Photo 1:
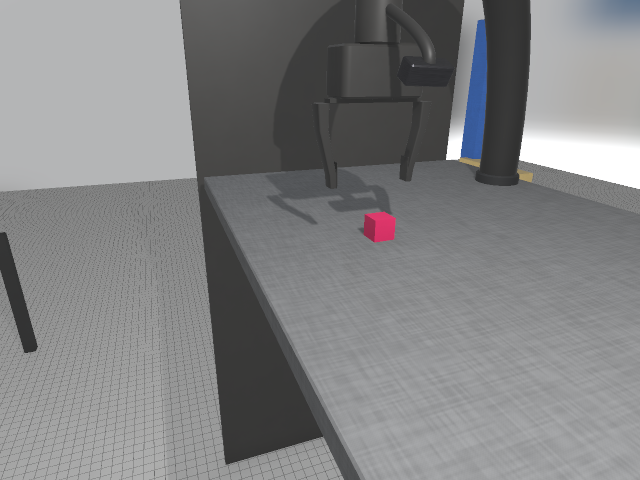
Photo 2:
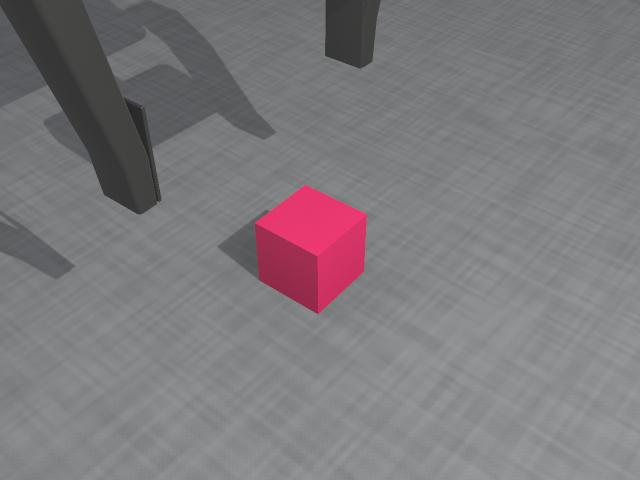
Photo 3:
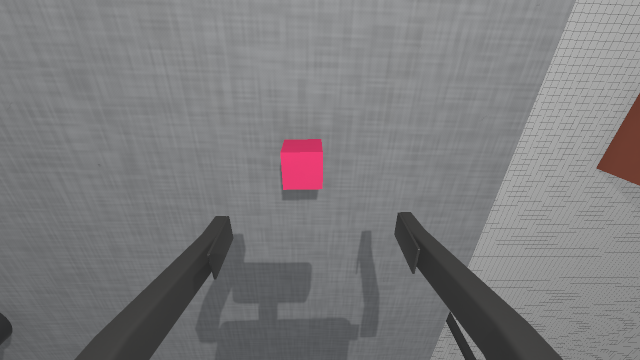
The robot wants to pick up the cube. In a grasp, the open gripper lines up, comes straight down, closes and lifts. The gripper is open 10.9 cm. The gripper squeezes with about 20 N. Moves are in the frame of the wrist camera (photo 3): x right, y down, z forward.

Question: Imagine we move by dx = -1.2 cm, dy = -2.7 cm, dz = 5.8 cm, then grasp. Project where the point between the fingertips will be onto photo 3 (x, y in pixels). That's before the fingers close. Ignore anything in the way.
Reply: [302, 183]

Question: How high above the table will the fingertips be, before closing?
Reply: 1.1 cm

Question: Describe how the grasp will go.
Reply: It's held firmly, and lifts cleanly.
